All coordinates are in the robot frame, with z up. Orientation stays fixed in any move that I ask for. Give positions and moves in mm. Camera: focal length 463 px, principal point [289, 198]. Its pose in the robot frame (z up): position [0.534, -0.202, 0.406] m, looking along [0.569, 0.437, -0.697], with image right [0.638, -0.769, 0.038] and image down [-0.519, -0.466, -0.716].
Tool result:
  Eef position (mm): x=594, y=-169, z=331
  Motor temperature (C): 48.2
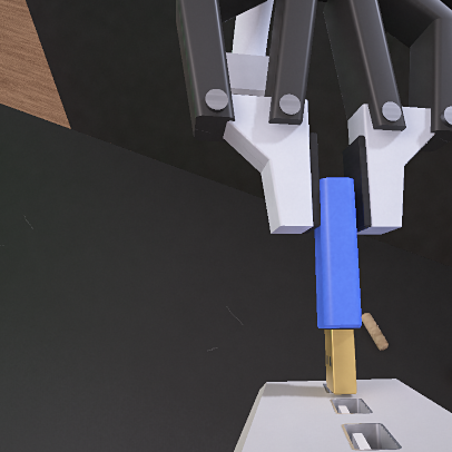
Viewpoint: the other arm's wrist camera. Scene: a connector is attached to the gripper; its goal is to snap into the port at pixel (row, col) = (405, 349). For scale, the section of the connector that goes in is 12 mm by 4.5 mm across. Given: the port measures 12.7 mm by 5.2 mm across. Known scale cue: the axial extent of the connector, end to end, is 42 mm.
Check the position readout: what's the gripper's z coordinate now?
331 mm

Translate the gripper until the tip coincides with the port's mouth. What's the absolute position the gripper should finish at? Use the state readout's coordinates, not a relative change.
x=588, y=-174, z=343
